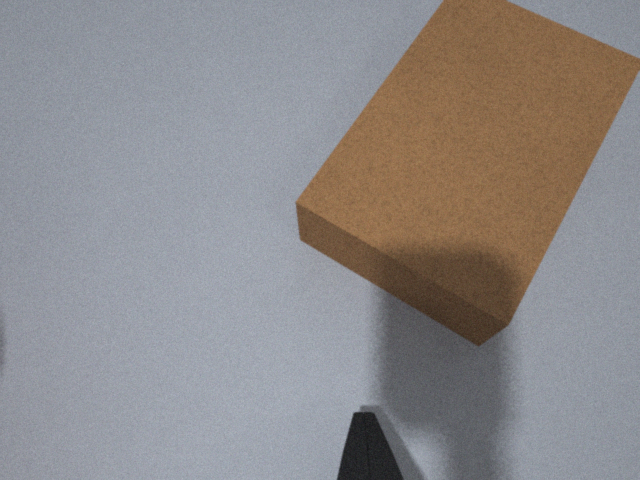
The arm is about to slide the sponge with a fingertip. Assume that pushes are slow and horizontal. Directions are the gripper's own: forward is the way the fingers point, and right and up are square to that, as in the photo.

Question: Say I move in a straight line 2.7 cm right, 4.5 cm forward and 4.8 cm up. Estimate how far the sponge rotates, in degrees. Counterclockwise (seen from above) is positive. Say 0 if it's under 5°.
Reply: 0
